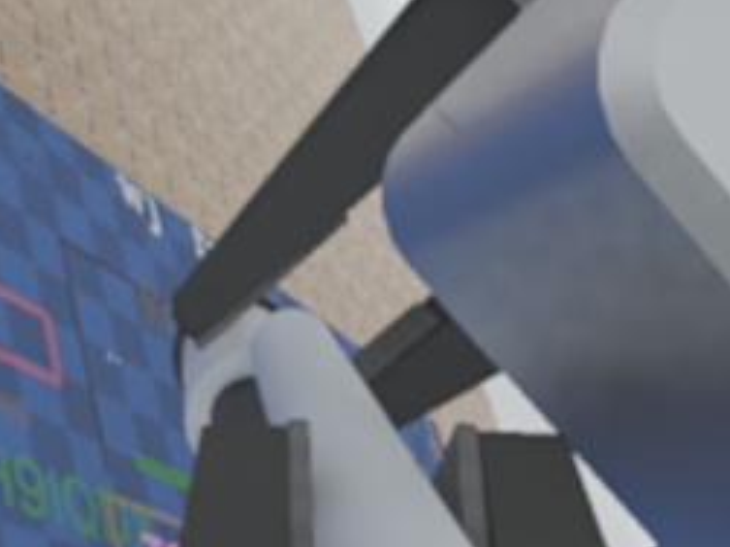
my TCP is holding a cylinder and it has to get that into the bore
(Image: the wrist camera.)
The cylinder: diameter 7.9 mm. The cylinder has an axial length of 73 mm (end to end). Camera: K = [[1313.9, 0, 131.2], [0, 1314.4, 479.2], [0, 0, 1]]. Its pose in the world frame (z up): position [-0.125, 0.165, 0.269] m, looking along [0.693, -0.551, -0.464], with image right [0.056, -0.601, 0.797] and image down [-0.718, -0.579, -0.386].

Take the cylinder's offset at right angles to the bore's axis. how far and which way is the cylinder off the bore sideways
3.0 mm right

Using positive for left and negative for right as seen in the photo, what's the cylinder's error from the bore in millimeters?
-3.0 mm

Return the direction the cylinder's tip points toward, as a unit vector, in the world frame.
[0.87, -0.39, -0.31]

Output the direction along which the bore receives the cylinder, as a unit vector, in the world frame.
[0.86, -0.39, -0.32]

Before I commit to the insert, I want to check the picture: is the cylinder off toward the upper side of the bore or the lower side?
It's off toward the upper side in the picture.

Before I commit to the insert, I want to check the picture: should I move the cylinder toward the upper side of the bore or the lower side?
Move it toward the lower side in the picture.

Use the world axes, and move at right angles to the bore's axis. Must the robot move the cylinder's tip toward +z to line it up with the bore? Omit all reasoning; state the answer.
no

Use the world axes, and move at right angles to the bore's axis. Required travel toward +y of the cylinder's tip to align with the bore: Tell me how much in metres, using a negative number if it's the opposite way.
-0.0047

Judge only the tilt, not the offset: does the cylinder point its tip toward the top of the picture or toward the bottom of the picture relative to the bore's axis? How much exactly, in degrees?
up, 0.4°

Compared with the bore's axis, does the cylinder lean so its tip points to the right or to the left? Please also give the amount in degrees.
0.0°

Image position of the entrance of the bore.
x=252, y=420

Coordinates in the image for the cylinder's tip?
x=291, y=349

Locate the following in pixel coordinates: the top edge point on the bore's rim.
x=254, y=377

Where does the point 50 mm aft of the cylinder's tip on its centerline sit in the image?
x=362, y=503

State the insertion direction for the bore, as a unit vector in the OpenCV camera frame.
[0.03, -0.27, 0.96]

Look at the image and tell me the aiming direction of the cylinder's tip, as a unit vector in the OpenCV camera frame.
[0.03, -0.28, 0.96]

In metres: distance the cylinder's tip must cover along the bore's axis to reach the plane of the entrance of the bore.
Hard to tell from nearly end-on: probably 0.0010 to 0.0160 m. A look from the side would help.

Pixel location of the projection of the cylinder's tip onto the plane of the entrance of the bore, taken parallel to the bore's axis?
x=283, y=334

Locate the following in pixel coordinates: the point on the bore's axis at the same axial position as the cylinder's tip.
x=258, y=441
